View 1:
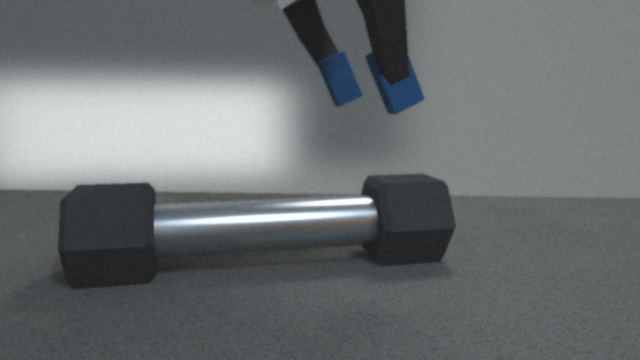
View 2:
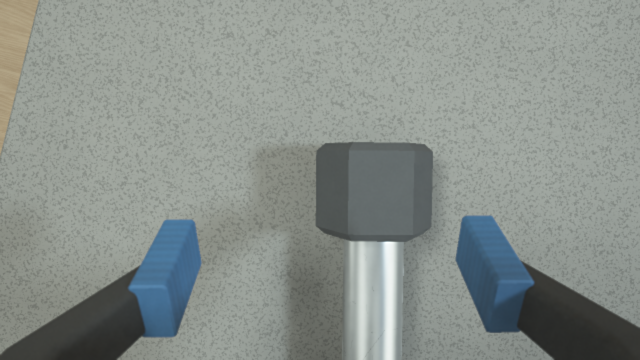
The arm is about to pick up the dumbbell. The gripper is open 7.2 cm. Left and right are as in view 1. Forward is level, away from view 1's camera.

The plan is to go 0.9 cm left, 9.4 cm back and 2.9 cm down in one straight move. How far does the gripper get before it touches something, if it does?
All the way
